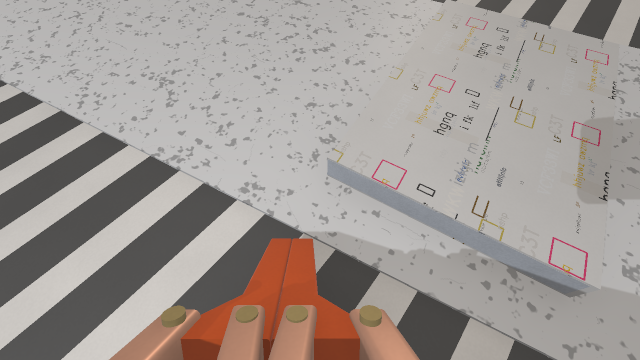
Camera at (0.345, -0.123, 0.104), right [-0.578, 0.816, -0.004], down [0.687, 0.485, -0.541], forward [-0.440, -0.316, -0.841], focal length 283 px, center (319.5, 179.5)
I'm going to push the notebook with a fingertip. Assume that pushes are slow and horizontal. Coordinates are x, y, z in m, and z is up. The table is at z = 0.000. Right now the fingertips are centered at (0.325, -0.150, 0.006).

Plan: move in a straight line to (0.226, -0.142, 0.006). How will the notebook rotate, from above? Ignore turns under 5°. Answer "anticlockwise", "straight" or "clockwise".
clockwise

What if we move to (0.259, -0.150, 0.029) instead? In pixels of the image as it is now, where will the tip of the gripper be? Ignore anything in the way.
(393, 96)

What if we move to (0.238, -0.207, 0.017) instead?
(307, 49)
